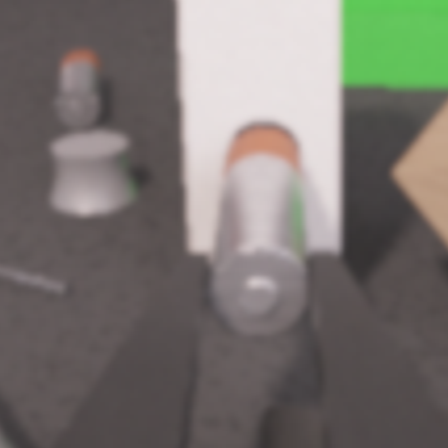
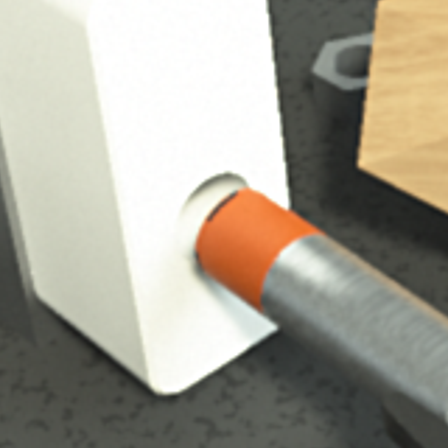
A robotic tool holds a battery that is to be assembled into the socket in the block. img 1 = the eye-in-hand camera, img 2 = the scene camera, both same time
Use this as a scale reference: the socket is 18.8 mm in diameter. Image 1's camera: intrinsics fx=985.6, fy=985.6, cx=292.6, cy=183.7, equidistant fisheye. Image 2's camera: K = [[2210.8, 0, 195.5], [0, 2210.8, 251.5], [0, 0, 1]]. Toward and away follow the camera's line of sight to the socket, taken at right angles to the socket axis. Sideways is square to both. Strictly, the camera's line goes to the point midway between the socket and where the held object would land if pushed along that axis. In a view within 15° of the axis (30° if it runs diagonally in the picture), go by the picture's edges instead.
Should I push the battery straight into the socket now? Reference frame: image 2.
Yes. It's lined up and straight, so slide it straight in.
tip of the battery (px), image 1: (262, 164)
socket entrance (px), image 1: (263, 155)
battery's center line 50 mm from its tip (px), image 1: (260, 257)
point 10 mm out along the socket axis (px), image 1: (263, 170)
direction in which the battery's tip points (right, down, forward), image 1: [-0.02, -0.37, 0.93]
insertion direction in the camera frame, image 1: [-0.02, -0.37, 0.93]
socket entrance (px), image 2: (213, 217)
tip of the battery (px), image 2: (232, 232)
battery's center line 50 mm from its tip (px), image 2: (420, 365)
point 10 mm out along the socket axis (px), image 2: (247, 241)
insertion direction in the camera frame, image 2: [-0.62, -0.45, 0.64]
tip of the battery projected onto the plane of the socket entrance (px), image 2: (212, 218)
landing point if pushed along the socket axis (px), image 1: (263, 156)
